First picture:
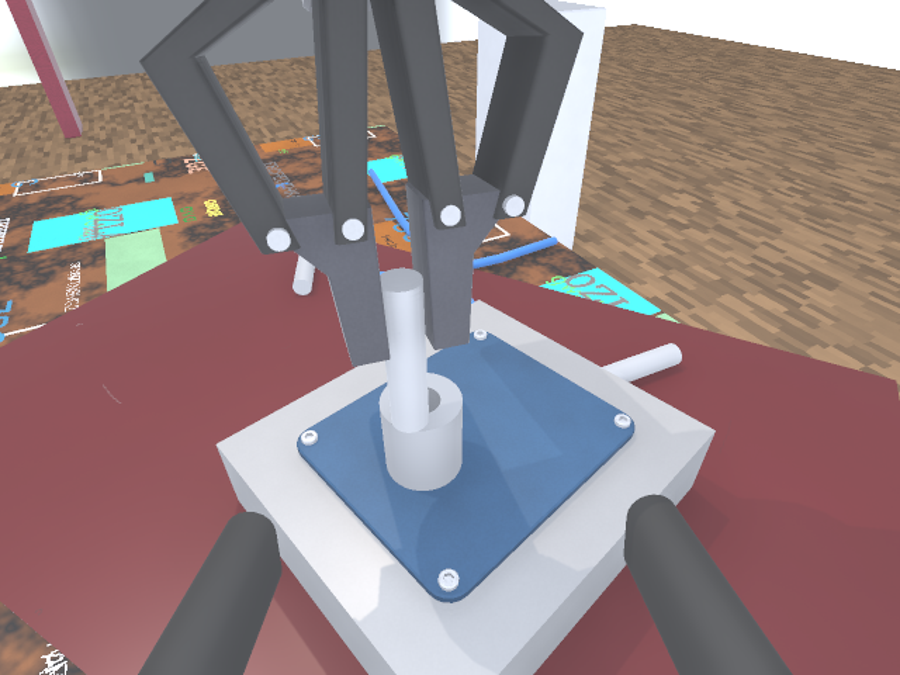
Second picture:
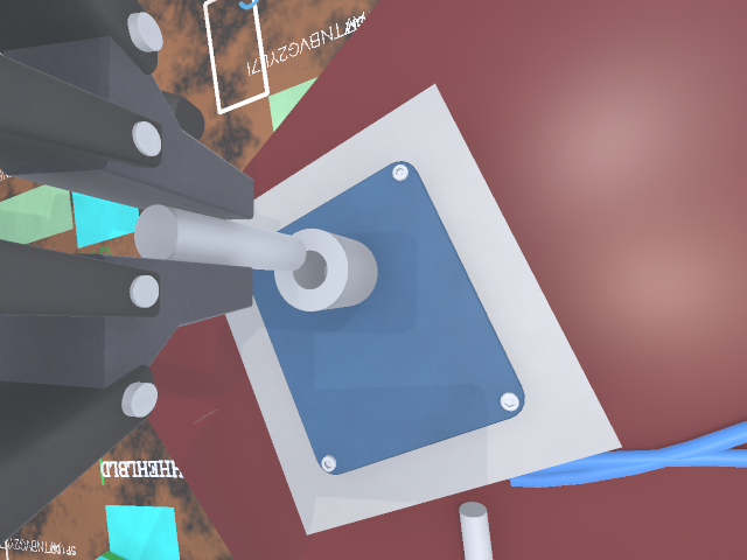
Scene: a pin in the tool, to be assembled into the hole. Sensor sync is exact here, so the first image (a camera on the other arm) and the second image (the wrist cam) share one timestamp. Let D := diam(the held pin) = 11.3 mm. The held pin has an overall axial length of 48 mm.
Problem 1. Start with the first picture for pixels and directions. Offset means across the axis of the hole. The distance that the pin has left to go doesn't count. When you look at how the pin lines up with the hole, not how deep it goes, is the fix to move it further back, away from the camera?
Yes
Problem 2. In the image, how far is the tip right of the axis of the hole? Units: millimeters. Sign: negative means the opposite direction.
-4
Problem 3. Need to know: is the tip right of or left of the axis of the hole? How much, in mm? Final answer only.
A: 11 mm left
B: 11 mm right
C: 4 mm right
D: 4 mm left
D
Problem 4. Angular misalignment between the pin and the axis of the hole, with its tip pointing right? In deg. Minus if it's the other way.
0
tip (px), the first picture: (410, 418)
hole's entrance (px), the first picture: (421, 400)
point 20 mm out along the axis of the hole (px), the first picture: (418, 349)
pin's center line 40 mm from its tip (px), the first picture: (402, 307)
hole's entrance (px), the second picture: (309, 269)
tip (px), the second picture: (290, 253)
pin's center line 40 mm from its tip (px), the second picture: (189, 238)
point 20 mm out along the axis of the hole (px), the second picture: (272, 267)
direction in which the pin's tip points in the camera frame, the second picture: [0.33, 0.01, 0.95]
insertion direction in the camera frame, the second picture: [0.33, 0.01, 0.95]
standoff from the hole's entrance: 0 mm
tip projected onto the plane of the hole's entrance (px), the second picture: (290, 253)
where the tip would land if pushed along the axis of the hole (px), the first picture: (410, 419)
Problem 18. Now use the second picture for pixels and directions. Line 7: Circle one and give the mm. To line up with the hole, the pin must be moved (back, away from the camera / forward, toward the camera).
Forward, toward the camera, 7 mm
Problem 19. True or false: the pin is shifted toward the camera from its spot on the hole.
False
